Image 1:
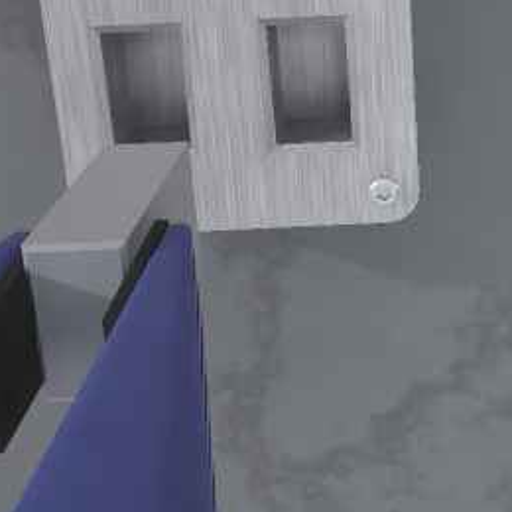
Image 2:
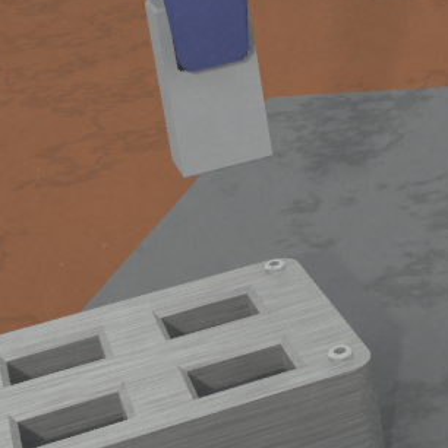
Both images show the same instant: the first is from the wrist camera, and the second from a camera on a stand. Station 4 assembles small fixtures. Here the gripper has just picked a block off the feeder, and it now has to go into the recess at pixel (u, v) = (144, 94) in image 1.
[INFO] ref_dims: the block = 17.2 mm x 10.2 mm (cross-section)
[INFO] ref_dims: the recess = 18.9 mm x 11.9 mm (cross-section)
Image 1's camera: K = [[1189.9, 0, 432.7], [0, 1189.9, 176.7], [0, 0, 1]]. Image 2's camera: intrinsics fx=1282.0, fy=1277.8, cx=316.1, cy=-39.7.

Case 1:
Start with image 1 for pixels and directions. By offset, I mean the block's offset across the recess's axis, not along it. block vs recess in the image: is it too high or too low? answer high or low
low
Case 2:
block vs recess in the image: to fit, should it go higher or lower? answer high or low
high
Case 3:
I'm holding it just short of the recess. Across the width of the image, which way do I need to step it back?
To the left.
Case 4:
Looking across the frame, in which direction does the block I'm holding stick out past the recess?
To the right.
